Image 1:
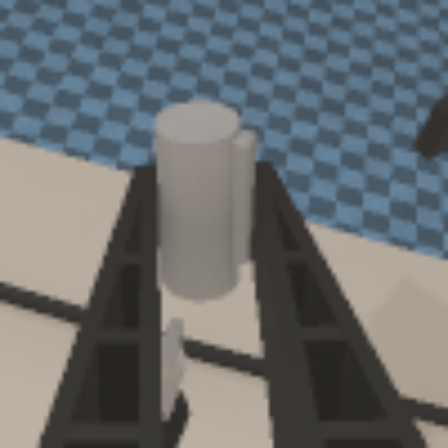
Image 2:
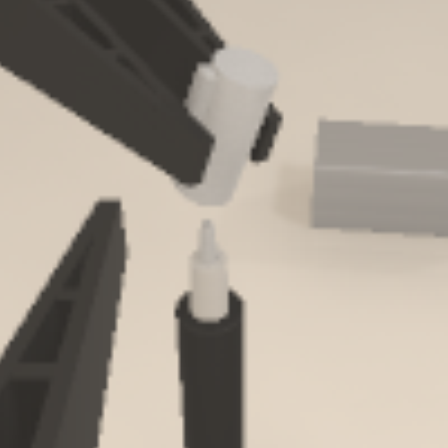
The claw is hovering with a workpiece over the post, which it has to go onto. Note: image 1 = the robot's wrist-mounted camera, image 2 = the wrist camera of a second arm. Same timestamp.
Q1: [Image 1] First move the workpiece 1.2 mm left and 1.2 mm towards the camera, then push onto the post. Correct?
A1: Not yet. Swing the workpiece's top 16° right and 7° towards the camera, pivoting on its leading end. Then make that move, and guide it straight on.
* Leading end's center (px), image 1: [200, 278]
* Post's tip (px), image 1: [177, 323]
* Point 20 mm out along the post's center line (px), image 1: [203, 246]
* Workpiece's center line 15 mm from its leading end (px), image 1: [198, 202]
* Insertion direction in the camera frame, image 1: [-0.18, 0.68, 0.71]
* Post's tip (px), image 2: [207, 223]
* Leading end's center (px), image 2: [203, 186]
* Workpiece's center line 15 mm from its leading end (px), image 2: [224, 128]
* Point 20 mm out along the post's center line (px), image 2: [204, 147]
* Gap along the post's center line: 11.4 mm
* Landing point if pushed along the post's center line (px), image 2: [204, 228]
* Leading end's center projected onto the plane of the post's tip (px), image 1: [185, 320]
